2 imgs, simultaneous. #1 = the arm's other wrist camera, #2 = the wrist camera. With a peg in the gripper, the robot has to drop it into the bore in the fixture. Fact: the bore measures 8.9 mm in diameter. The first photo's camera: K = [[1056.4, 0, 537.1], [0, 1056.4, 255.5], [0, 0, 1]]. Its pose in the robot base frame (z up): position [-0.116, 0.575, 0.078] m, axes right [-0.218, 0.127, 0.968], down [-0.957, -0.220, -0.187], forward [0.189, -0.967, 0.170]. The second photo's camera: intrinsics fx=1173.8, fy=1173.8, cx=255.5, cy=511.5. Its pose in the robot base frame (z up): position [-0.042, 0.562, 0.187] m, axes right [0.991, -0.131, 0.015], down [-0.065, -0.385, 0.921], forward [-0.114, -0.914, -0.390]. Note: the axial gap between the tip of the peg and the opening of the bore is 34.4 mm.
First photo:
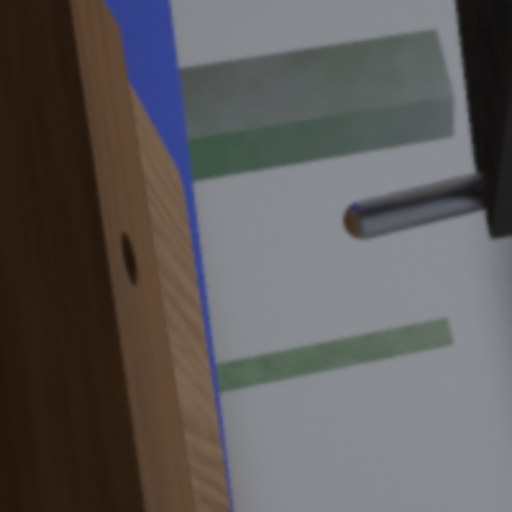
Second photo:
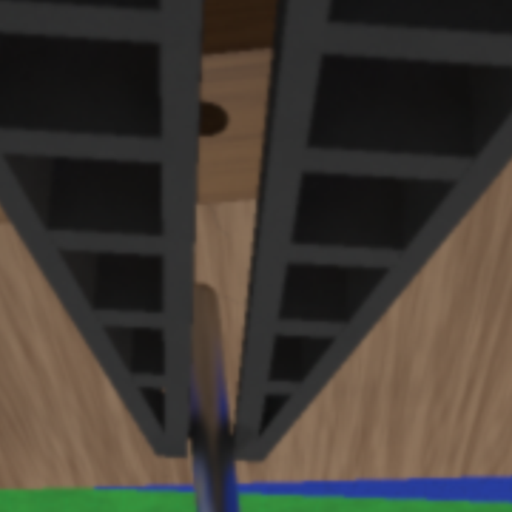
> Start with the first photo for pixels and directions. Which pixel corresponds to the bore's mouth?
[129, 259]

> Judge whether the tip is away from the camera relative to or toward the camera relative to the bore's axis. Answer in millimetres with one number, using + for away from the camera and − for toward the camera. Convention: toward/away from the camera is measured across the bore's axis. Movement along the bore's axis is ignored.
-0.5

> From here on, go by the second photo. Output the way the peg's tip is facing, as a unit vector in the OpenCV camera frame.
[-0.10, -0.93, 0.35]

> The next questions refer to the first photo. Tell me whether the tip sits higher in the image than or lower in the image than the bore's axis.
lower

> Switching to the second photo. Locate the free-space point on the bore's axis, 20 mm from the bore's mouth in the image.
[203, 213]

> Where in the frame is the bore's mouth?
[203, 119]

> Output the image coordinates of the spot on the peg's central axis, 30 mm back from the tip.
[212, 453]

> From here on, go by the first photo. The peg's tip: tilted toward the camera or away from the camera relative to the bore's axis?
toward

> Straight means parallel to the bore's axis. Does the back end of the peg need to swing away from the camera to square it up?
No

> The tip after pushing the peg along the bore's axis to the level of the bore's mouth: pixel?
[130, 264]

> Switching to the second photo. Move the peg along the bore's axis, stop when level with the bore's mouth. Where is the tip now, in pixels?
[198, 119]

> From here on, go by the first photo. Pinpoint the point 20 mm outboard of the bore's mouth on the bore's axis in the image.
[255, 236]

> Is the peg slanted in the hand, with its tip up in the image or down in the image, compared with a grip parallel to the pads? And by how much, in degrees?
down, 7°

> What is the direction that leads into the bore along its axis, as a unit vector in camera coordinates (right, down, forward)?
[-0.97, 0.19, -0.17]

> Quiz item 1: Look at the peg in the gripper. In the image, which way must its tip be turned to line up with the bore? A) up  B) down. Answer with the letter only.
A

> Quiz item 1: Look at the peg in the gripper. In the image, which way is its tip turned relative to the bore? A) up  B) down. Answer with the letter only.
B

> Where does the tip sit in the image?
[343, 225]

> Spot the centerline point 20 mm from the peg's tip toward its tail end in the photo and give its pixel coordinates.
[458, 196]

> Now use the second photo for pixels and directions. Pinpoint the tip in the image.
[197, 285]
